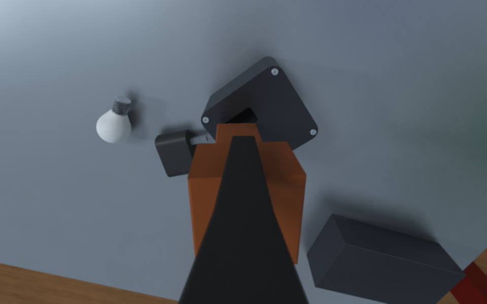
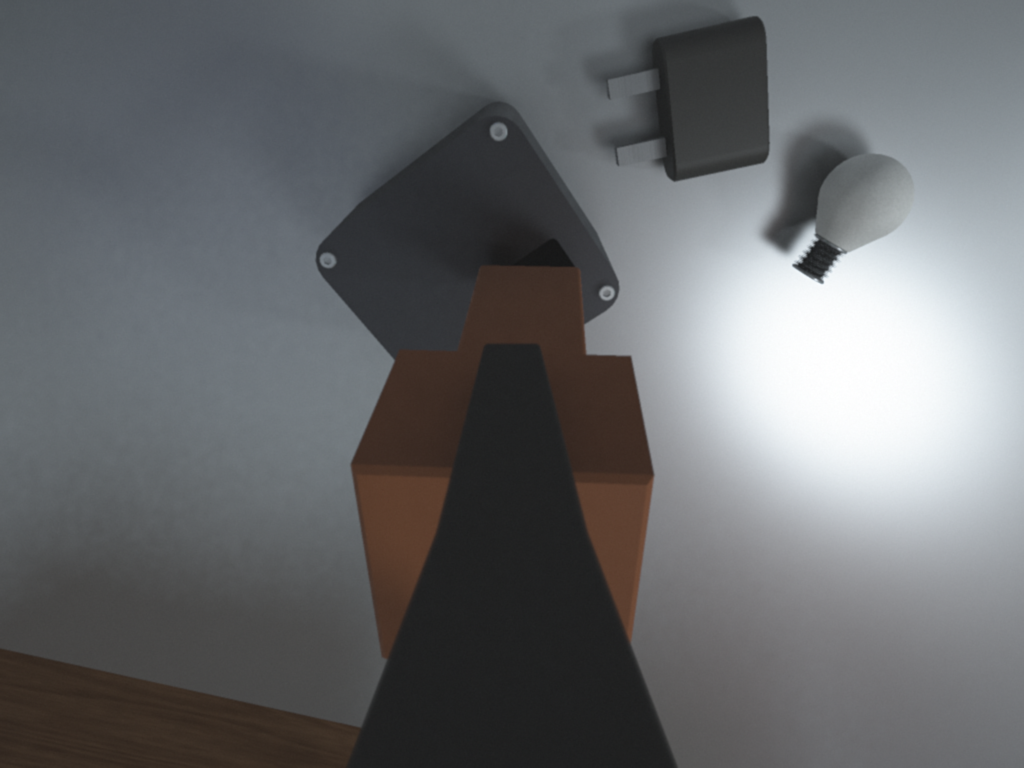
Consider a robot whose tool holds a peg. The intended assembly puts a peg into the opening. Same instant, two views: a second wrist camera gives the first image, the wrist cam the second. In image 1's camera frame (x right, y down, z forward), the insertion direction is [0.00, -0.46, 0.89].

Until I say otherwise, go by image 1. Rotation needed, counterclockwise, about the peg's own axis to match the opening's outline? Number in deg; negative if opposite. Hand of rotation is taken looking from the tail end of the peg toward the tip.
+35

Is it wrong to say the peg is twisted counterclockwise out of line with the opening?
Yes

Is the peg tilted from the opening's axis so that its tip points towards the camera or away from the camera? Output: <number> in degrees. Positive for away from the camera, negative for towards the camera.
+4

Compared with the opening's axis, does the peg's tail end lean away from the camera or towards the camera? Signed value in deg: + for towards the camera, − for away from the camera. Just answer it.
+4

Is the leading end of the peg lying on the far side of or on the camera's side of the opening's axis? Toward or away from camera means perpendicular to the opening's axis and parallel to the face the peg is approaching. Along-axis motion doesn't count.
far side

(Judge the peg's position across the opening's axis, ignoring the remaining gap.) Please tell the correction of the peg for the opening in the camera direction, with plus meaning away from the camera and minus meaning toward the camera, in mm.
-2.2 mm

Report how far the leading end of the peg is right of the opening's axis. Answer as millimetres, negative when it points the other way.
-1.1

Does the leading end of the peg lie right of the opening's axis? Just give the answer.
no
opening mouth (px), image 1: [238, 123]
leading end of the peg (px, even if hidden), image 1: [236, 130]
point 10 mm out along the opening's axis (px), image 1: [238, 128]
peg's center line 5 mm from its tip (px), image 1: [236, 132]
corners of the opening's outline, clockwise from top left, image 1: [218, 127], [249, 106], [258, 119], [227, 139]
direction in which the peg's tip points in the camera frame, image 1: [-0.06, -0.39, 0.92]
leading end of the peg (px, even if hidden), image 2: [529, 284]
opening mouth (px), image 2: [525, 281]
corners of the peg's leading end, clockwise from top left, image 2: [483, 267], [576, 269], [574, 300], [484, 298]
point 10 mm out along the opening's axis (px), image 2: [525, 291]
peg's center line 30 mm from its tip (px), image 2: [525, 328]
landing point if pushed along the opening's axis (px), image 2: [528, 274]
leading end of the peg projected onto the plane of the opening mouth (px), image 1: [236, 126]

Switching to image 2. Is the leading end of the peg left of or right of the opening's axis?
right

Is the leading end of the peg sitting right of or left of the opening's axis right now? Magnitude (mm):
right, 1.3 mm
